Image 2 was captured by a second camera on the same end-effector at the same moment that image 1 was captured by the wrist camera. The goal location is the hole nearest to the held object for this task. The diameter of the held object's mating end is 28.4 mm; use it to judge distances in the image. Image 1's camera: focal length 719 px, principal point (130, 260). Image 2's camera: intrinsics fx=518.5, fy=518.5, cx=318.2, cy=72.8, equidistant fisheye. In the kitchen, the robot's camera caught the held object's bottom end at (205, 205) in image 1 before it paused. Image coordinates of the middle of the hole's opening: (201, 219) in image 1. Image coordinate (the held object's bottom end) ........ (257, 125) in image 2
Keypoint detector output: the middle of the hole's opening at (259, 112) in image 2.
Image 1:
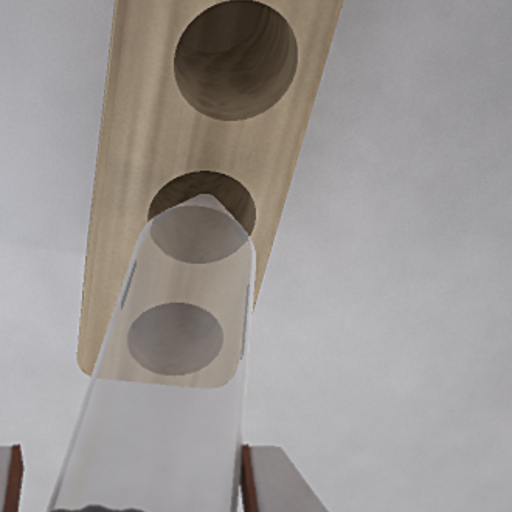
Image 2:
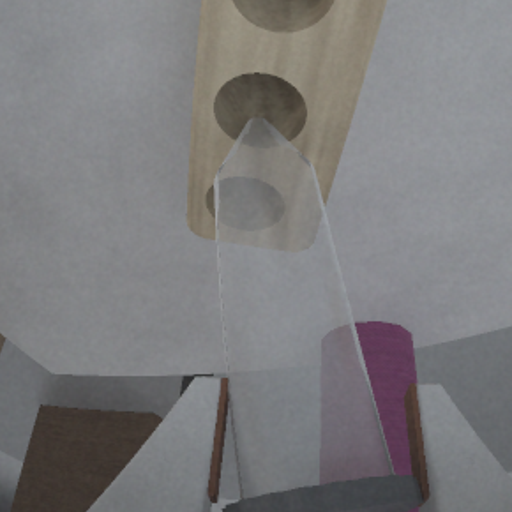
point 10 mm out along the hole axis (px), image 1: (204, 239)
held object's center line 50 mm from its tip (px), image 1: (181, 323)
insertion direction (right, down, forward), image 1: [0.00, -0.57, 0.82]
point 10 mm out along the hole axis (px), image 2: (256, 133)
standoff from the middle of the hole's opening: 0.0008 m
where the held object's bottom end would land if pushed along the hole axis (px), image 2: (257, 124)
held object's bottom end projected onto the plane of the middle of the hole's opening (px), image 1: (205, 203)

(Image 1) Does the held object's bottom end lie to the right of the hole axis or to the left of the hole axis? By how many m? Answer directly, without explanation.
right, 0.0016 m

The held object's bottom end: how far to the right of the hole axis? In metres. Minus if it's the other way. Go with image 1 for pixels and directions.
0.0016

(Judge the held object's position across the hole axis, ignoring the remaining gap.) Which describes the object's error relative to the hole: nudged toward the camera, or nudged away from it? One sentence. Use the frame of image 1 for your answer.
It's nudged toward the camera.

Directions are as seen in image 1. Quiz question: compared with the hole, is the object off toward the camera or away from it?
Toward it

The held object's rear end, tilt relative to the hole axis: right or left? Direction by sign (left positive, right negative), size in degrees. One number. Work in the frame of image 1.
10

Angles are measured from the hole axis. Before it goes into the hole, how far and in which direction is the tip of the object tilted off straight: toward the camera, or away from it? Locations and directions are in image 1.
3° away from the camera

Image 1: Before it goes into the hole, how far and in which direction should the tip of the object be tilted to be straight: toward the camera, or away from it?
3° toward the camera
